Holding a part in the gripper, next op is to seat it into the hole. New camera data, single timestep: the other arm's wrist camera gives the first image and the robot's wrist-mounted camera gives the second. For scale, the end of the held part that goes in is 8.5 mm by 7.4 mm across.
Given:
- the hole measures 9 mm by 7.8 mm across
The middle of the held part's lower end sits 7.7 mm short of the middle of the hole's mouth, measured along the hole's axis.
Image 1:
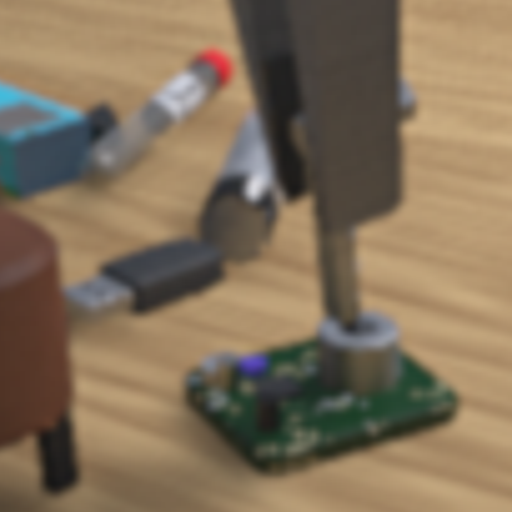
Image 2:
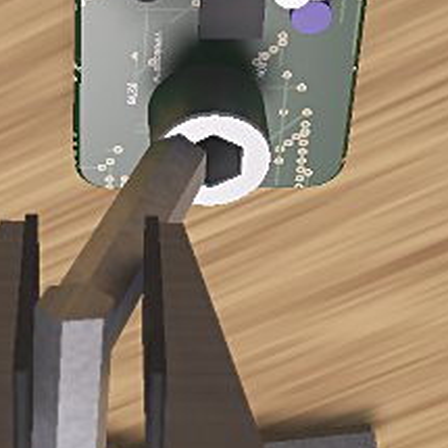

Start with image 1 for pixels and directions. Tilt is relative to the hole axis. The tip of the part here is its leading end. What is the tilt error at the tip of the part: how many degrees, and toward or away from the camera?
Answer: 23° away from the camera
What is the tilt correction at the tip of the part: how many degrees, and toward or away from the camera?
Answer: 23° toward the camera
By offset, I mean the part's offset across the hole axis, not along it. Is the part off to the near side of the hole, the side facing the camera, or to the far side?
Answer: near
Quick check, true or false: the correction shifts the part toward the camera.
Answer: False
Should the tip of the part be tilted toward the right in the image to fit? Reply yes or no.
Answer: no
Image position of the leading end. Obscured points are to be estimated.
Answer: [342, 310]
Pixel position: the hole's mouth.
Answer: [357, 327]
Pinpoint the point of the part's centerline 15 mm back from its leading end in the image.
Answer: [337, 257]
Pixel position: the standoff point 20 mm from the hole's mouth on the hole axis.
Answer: [357, 235]
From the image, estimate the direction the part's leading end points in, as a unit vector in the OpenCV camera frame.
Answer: [0.04, 0.56, 0.83]
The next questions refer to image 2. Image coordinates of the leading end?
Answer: [178, 160]
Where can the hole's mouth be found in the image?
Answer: [212, 161]
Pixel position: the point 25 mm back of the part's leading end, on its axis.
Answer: [126, 247]
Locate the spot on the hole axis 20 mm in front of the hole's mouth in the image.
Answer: [224, 263]
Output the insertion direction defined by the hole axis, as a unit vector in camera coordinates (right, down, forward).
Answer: [-0.03, -0.59, 0.81]
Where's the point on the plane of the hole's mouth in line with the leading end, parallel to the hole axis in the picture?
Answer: [175, 123]
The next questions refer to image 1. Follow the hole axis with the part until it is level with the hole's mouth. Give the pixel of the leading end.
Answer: [342, 345]
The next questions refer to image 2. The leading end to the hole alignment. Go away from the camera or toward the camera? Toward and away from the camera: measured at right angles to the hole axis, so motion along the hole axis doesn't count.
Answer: Away
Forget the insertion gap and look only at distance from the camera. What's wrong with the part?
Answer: Too close to the camera.
